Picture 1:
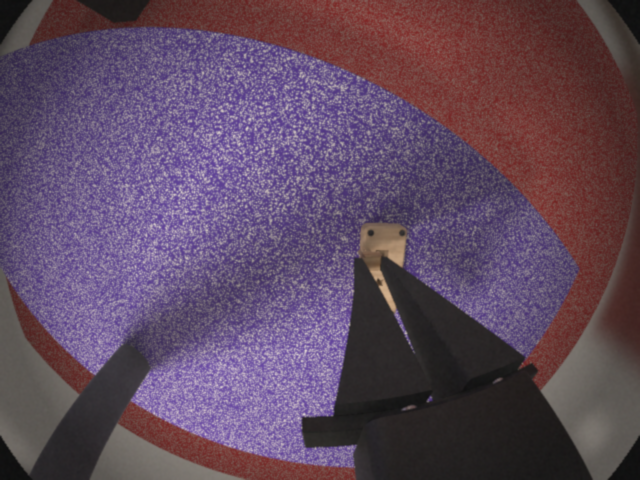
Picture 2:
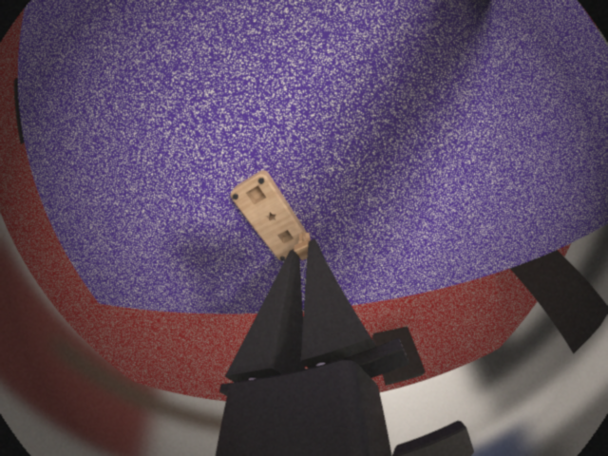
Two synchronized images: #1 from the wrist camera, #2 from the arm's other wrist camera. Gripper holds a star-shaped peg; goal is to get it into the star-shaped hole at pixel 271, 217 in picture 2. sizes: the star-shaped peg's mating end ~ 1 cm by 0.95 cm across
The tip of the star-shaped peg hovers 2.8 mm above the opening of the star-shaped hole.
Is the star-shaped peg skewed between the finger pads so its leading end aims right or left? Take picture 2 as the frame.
right

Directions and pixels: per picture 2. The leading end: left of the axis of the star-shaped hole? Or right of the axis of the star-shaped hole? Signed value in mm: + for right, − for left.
32.2

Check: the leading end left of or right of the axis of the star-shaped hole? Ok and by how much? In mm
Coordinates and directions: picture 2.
right, 32.2 mm

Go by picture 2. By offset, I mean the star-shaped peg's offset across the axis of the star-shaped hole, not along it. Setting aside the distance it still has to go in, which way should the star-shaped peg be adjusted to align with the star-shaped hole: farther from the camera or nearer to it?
Nearer

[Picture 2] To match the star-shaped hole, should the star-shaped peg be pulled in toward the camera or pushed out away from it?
Pulled in
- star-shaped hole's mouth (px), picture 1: [378, 282]
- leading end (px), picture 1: [362, 251]
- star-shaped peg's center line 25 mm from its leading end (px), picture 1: [371, 262]
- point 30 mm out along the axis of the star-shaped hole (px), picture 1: [388, 299]
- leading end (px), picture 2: [304, 235]
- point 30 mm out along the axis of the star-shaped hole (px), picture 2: [268, 234]
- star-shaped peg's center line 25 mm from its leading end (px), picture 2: [304, 250]
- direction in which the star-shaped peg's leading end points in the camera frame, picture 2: [0.00, -0.53, 0.85]
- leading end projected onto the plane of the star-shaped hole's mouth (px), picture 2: [304, 233]
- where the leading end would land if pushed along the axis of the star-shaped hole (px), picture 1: [362, 250]
